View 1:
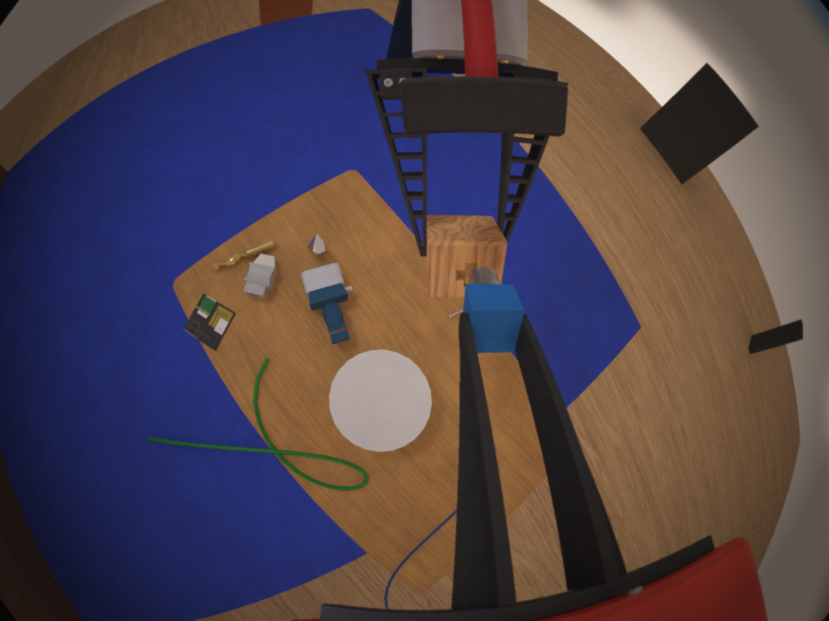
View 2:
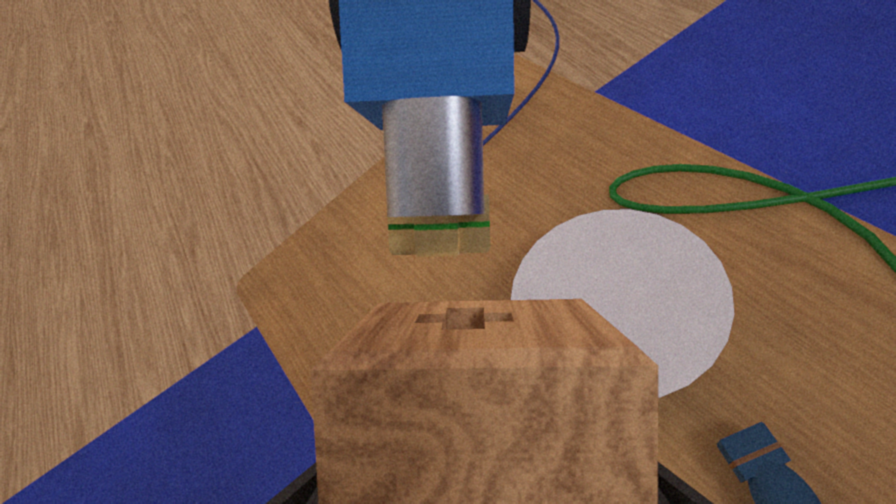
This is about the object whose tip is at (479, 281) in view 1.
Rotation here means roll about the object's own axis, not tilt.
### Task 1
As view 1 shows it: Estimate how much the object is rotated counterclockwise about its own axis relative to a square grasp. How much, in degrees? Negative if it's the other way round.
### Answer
0
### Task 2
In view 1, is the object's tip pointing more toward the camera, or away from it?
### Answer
Away
